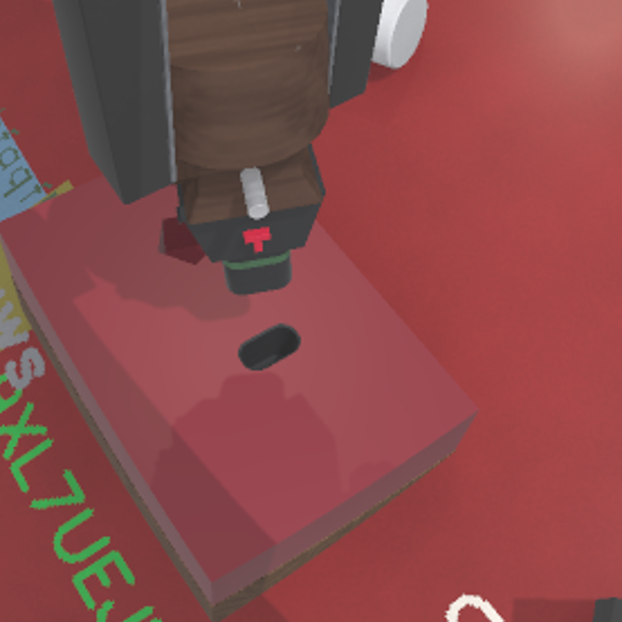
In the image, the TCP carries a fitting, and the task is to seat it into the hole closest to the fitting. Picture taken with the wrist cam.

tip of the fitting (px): (258, 279)
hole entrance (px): (269, 346)
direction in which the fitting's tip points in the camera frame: [0.08, 0.74, 0.67]
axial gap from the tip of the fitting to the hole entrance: 18.3 mm
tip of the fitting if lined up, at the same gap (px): (275, 291)
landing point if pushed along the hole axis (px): (254, 335)
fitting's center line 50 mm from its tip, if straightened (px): (275, 40)
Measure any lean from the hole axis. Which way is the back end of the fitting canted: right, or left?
It's canted left.
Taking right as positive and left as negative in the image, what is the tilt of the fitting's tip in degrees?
6°
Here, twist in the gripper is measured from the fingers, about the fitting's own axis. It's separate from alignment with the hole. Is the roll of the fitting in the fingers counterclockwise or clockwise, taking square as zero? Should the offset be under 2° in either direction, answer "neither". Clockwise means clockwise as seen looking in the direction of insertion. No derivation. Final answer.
clockwise
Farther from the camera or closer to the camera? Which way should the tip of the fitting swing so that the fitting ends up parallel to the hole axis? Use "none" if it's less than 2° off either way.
farther
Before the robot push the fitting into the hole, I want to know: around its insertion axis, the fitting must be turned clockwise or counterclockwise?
Counterclockwise
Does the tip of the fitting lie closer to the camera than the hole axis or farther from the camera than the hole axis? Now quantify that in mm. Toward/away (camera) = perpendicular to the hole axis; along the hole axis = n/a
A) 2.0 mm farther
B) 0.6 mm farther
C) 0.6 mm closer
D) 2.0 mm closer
A
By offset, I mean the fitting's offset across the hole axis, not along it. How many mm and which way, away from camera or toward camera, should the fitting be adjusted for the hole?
2.0 mm toward the camera.
